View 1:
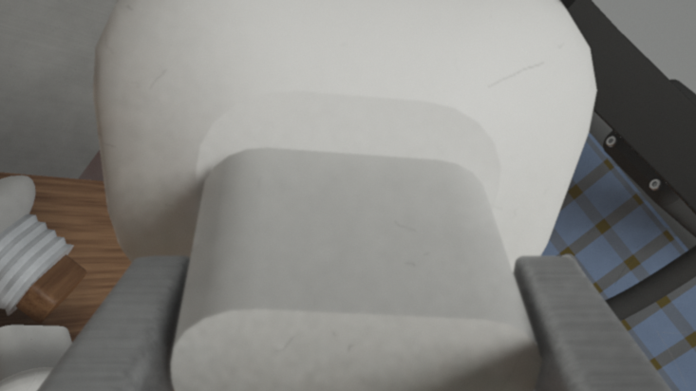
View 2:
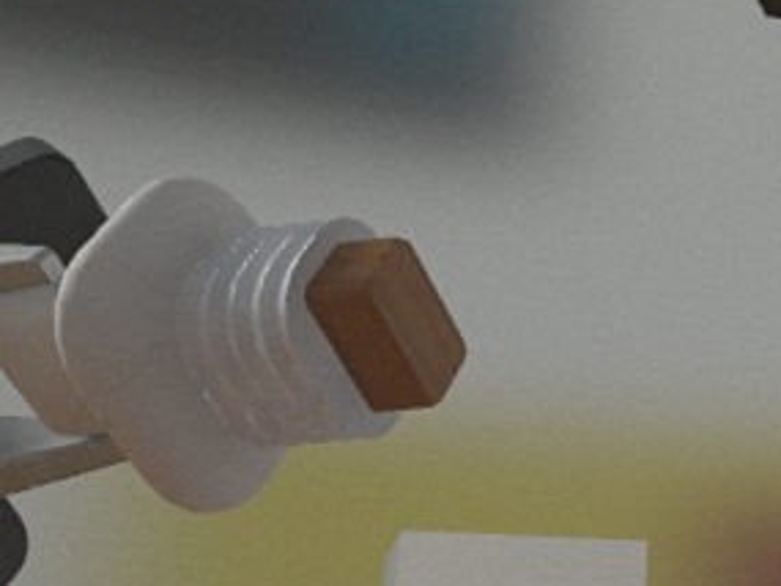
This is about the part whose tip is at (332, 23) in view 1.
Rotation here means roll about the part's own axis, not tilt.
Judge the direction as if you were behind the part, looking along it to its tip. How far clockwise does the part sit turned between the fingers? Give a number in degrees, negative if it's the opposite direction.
7

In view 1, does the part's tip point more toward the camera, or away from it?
away

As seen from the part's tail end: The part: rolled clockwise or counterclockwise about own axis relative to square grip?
clockwise
